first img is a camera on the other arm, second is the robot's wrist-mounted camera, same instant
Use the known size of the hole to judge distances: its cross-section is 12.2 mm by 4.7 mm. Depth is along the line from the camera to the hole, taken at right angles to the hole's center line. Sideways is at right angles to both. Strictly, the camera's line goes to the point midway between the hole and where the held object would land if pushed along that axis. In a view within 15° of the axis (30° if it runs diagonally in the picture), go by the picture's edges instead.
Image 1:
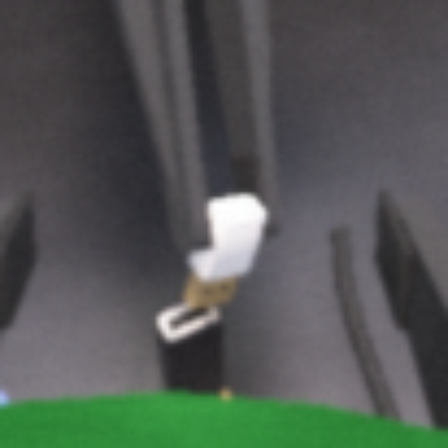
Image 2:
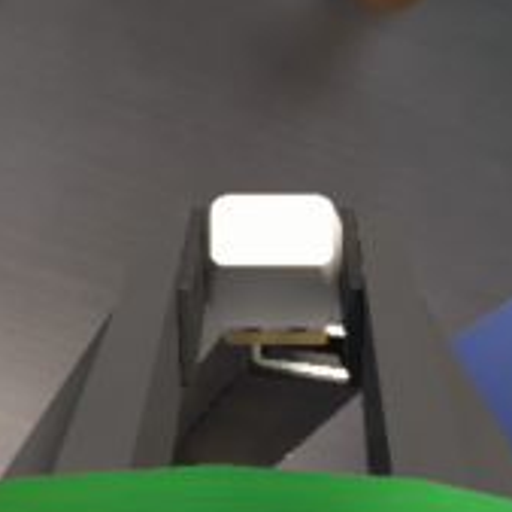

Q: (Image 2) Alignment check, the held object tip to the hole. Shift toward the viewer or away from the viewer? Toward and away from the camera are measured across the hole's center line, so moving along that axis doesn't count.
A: away
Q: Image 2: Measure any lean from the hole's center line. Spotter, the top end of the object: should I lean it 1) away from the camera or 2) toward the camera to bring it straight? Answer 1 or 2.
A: 1
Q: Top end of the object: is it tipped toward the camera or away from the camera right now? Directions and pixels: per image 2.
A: toward
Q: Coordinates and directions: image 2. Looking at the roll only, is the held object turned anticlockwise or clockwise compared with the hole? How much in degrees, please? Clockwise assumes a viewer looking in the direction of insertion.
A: 1.1° anticlockwise
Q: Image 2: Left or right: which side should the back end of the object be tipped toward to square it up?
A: Right
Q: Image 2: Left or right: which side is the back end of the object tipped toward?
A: Left
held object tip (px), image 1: (206, 299)
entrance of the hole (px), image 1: (188, 317)
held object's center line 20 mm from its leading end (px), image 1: (226, 242)
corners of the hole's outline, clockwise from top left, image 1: (163, 319), (204, 301), (213, 314), (171, 334)
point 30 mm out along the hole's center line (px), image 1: (183, 253)
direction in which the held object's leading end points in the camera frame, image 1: [-0.25, 0.74, 0.62]
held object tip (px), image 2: (276, 326)
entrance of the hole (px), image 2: (306, 347)
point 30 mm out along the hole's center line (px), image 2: (409, 240)
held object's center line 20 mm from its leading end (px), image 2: (273, 267)
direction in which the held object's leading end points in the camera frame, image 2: [0.00, 0.35, 0.94]
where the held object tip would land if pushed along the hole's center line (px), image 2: (263, 340)
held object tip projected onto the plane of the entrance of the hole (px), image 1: (207, 308)
